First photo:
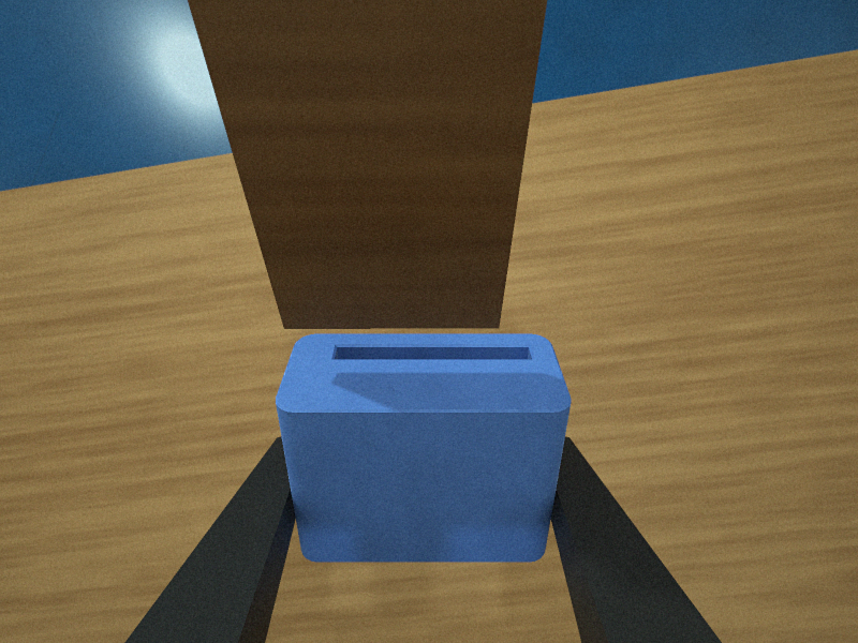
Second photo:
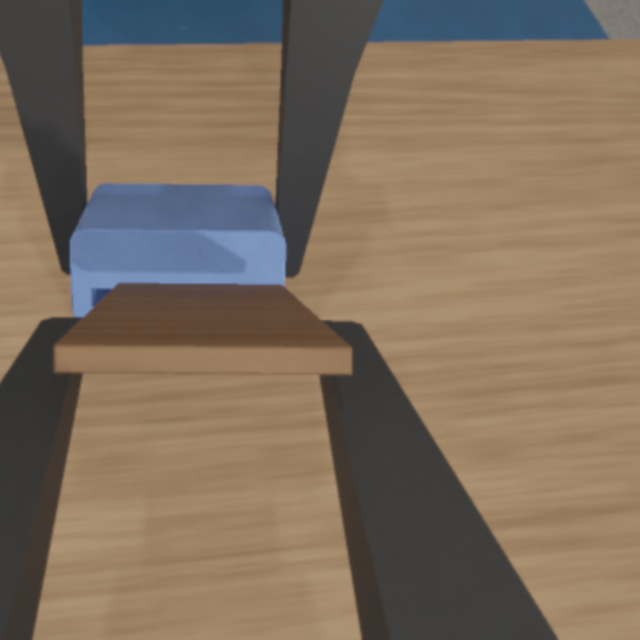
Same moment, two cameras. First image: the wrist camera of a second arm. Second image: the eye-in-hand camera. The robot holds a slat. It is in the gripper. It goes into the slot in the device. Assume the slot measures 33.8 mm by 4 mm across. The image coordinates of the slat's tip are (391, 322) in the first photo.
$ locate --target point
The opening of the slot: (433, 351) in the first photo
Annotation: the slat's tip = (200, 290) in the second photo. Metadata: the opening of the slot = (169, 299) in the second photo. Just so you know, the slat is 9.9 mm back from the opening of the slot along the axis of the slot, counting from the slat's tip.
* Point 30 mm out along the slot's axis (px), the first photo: (434, 181)
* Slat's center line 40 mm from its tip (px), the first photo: (373, 64)
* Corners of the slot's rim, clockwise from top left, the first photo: (336, 345), (528, 345), (532, 358), (333, 358)
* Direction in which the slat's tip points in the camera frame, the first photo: [0.01, 0.66, 0.75]
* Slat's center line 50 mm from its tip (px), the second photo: (201, 328)
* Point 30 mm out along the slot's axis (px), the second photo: (162, 367)
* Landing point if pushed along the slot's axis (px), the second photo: (200, 272)
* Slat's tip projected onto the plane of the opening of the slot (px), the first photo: (393, 373)
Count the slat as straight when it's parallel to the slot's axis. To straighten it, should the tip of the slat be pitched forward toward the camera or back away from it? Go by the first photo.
The tip should be pitched forward toward the camera.
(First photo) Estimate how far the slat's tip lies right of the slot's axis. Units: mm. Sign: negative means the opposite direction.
-6.7
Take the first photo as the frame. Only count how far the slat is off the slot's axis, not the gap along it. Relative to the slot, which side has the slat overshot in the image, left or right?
Left
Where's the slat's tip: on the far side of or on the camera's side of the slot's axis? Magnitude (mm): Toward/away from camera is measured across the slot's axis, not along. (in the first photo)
Camera's side, 6.1 mm
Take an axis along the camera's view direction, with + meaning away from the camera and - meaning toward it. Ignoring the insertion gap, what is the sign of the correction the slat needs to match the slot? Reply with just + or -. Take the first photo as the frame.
+
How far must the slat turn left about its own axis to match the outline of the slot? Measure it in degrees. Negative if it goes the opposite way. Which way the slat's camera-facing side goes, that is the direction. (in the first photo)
0.0
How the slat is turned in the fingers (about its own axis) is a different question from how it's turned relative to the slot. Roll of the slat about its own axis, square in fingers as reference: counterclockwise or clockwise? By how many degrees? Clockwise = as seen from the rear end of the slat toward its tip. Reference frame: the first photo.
Counterclockwise, 0.1°
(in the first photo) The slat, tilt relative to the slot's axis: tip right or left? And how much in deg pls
Right, 0.7°
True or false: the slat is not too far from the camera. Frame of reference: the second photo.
True
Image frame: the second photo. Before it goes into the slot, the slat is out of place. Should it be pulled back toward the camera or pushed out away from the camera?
Pushed out
